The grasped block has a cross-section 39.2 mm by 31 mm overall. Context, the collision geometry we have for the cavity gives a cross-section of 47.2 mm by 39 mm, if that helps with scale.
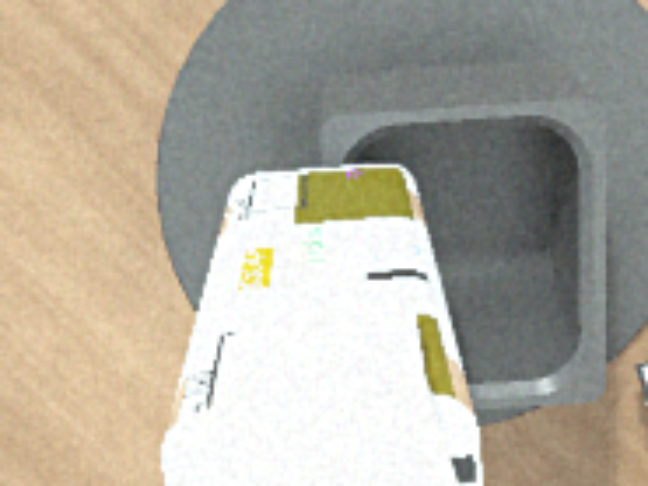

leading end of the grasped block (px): (330, 280)
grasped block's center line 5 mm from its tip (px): (330, 290)
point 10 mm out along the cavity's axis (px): (474, 286)
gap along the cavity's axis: 3.3 mm
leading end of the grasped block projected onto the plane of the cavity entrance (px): (330, 273)
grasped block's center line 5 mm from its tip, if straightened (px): (330, 291)
